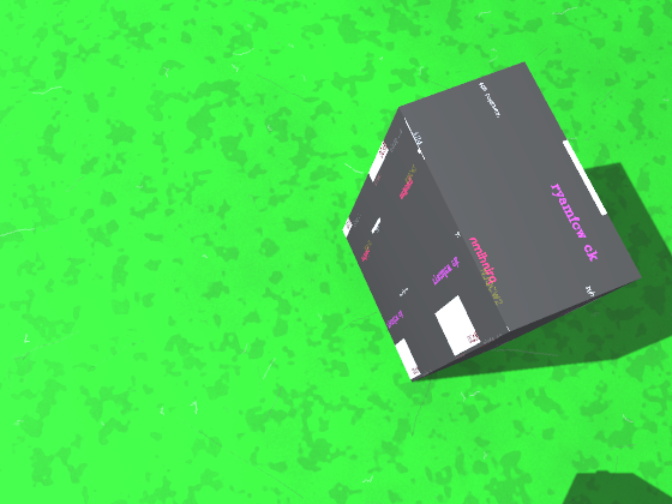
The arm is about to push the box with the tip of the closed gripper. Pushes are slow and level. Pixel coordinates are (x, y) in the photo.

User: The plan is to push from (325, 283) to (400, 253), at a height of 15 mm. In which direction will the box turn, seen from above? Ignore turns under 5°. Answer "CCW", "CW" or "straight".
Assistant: CW
